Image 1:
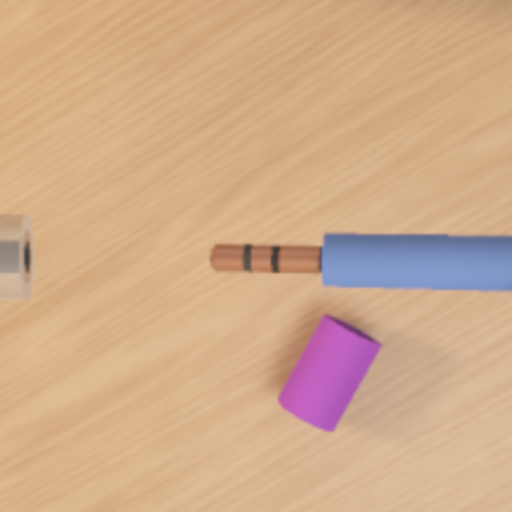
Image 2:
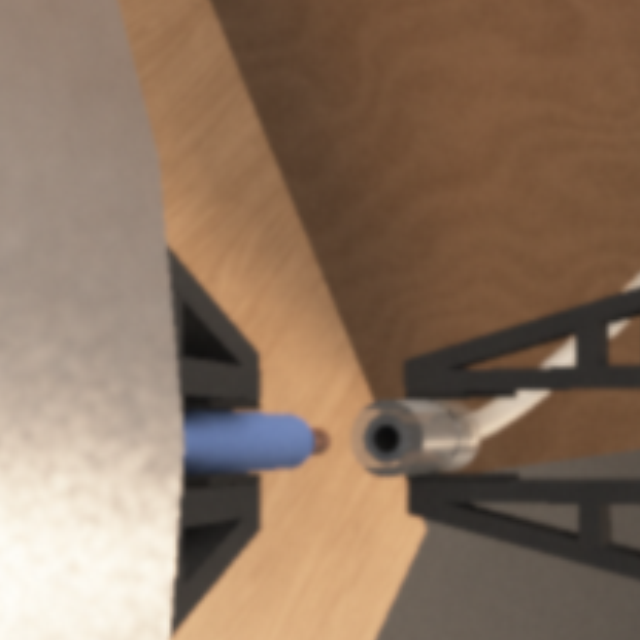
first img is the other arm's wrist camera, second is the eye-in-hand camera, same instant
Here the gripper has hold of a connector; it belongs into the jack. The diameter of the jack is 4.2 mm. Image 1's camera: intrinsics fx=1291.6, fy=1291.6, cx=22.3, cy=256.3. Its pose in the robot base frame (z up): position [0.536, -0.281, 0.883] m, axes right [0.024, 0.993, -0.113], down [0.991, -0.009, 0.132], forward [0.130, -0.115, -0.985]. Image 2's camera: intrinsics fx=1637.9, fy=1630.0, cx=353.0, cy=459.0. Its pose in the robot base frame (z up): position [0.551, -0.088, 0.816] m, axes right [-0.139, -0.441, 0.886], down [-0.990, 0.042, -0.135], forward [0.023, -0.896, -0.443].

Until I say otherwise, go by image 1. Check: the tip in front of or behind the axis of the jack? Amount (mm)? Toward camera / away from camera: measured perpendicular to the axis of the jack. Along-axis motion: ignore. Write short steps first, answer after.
Image 1: tip at [211, 257], jack at [27, 256]
Image 2: tip at [319, 441], jack at [386, 438]
Let g be the gap along the axis, d the offset away from image 1's camera, and s the offset downward in image 1
s ≈ 0.1 mm
In image 1 it looks 23.5 mm out along the axis: 0.98 g + 0.18 d = 23.5
In image 2 it looks 8.7 mm out along the axis: 0.36 g + 0.93 d - 0.04 s = 8.7
Solving: g = 24.0 mm, d = 0.1 mm
=> Behind, 0.1 mm
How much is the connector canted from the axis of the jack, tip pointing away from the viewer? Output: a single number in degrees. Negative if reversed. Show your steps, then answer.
If it were straight, the connector would be seen about 88° from end-on
It's seen about 80° from end-on
Its tail end leans 88 - 80 = 8° toward the viewer, so its tip points away from the viewer
=> 8
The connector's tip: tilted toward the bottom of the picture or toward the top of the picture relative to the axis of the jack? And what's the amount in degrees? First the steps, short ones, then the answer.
Tip at [211, 257]
30 mm back along its center line: [460, 262]
If it were straight, that would be at [457, 257]
The difference has a component of 4.8 px toward the bottom of the picture
At about 8.22 px/mm, that's 4.8 / 8.22 = 0.6 mm
Its tail end leans asin(0.6 / 30) = 1° that way, so its tip points toward the top of the picture
=> Up, 1°
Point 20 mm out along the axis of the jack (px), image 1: [180, 256]
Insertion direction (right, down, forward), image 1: [-0.98, 0.00, 0.18]
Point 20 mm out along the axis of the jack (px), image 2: [331, 441]
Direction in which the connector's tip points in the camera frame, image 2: [0.25, -0.01, 0.97]
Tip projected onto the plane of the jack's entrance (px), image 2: [385, 437]
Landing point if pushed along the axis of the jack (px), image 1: [27, 257]
